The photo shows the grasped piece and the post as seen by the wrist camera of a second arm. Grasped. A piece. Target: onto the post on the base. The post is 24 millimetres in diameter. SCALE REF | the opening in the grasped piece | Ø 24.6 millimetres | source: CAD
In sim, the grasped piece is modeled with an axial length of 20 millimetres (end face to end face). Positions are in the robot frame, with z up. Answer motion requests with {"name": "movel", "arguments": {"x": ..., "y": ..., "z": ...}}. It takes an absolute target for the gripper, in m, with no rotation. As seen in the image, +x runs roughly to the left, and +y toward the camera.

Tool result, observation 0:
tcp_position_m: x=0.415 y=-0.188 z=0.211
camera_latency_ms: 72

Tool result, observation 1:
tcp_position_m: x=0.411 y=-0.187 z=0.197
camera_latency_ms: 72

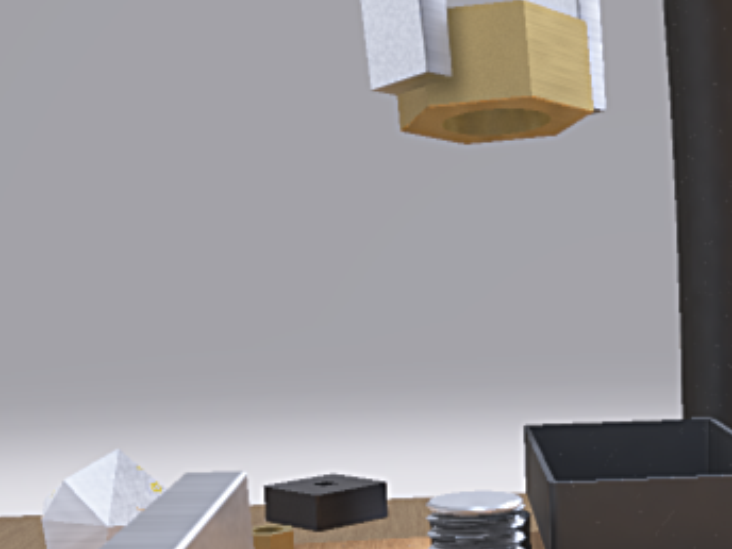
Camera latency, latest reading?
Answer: 72 ms

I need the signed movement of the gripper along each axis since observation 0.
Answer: x=-0.004 y=0.001 z=-0.014

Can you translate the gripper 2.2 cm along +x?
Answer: {"name": "movel", "arguments": {"x": 0.433, "y": -0.187, "z": 0.197}}
